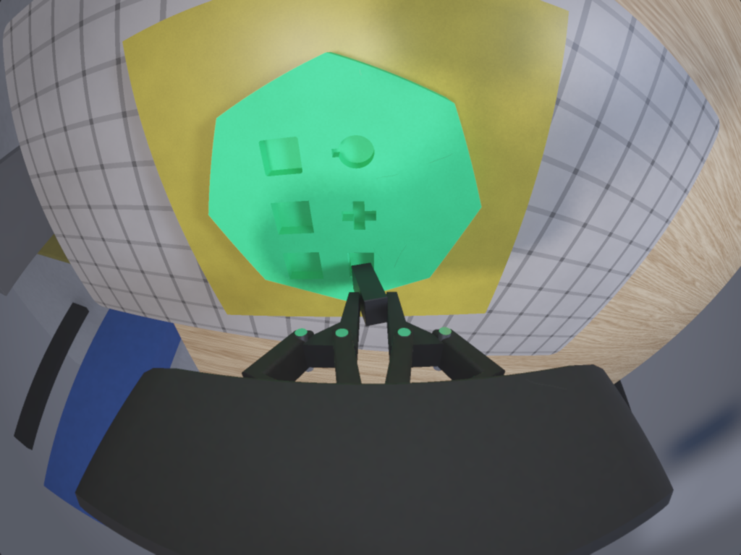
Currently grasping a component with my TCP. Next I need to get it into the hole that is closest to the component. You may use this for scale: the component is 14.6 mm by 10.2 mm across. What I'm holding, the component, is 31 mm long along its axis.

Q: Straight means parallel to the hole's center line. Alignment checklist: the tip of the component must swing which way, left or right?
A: right
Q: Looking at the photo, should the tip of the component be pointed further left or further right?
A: It should be pointed further right.
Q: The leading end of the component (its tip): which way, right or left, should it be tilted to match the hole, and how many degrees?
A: Right, 13°
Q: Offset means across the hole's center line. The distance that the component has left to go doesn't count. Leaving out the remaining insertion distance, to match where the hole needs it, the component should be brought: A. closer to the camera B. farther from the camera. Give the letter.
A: A
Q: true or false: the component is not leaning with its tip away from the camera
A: false
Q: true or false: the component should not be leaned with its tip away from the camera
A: true
